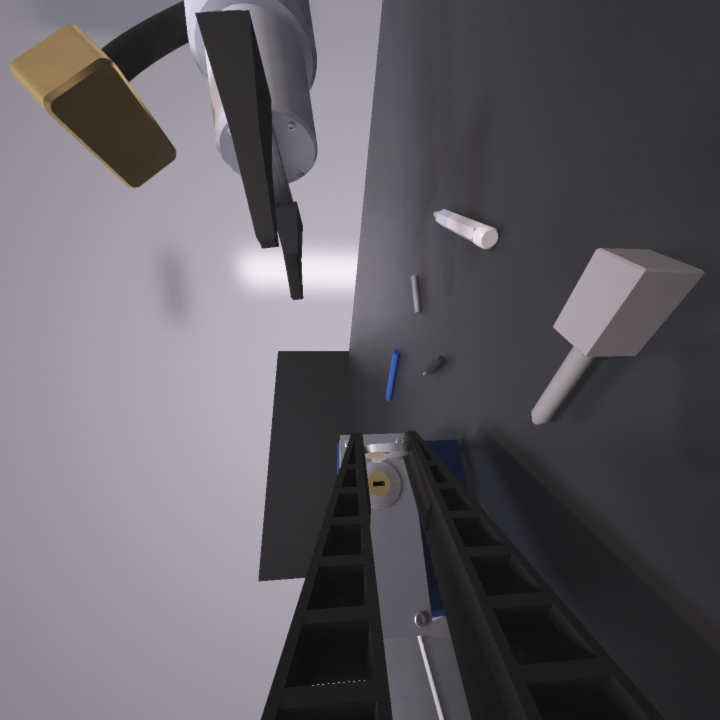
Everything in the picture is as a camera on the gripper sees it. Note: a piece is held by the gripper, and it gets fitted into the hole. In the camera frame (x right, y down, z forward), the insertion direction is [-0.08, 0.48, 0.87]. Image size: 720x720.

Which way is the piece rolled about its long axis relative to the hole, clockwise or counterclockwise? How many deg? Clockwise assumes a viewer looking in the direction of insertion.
0°
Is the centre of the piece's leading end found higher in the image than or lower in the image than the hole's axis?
higher
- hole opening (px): (378, 483)
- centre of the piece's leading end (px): (377, 460)
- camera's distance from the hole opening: 16.7 cm
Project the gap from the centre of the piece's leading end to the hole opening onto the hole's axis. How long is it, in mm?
Hard to tell from nearly end-on: roughly 1 to 18 mm. A look from the side would settle it.
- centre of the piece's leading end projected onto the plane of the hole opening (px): (376, 463)
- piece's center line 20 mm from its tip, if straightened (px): (383, 453)
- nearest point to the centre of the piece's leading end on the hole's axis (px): (380, 482)
